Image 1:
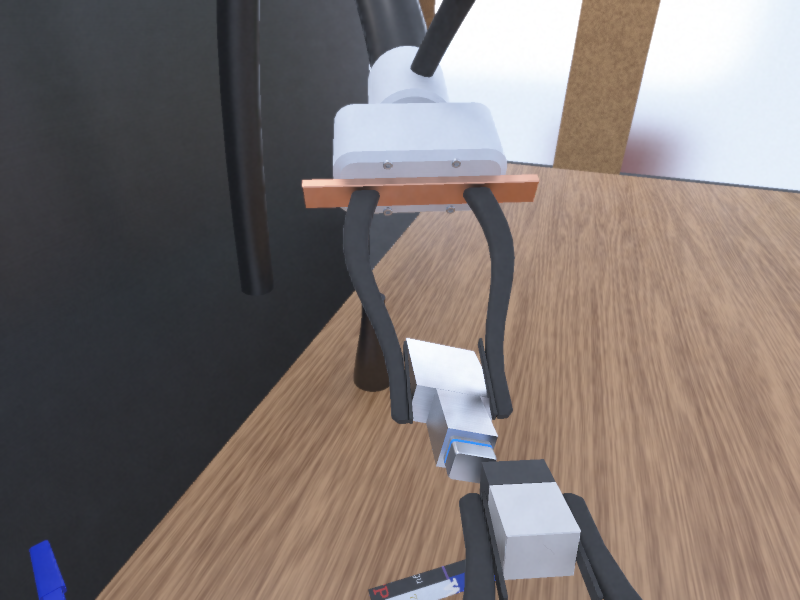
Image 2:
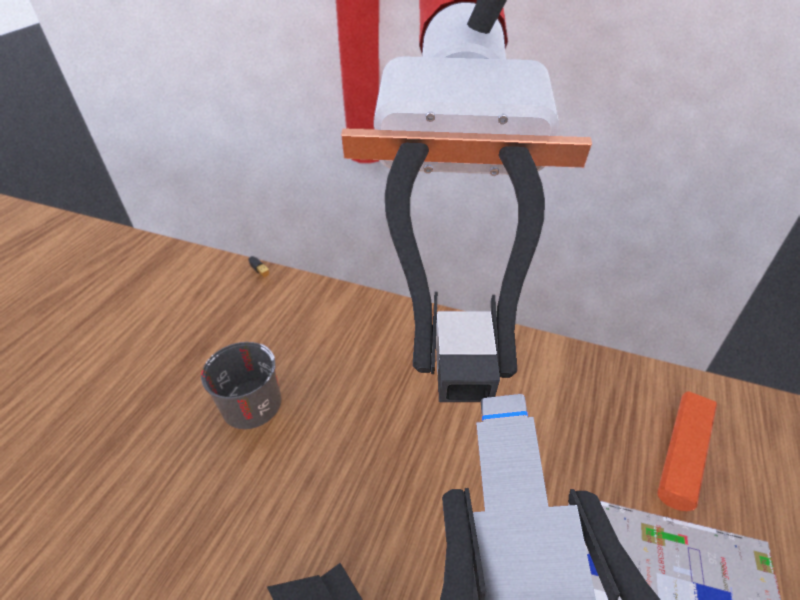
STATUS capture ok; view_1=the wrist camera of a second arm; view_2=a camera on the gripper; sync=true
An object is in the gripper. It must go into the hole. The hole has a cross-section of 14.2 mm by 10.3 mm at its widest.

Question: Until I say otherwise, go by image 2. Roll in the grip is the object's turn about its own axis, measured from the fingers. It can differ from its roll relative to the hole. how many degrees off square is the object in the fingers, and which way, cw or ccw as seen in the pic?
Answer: 15° ccw
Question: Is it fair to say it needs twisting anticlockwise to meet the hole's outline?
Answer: No
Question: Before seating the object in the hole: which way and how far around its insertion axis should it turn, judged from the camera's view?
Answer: clockwise 14°
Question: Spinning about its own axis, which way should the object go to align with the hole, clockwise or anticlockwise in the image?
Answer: It should go clockwise.
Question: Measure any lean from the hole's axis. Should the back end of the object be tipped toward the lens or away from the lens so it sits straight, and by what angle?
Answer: Toward the lens, 2°
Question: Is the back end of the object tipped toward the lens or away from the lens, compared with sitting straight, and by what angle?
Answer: Away from the lens, 2°
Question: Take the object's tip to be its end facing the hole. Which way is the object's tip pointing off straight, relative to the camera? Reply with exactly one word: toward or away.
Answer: toward
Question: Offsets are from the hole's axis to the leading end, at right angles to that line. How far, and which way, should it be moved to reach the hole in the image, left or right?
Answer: 10.7 mm left
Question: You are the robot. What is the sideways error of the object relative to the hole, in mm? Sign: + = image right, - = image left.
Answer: +10.7 mm
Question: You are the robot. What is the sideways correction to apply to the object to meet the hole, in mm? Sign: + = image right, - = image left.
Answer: -10.7 mm
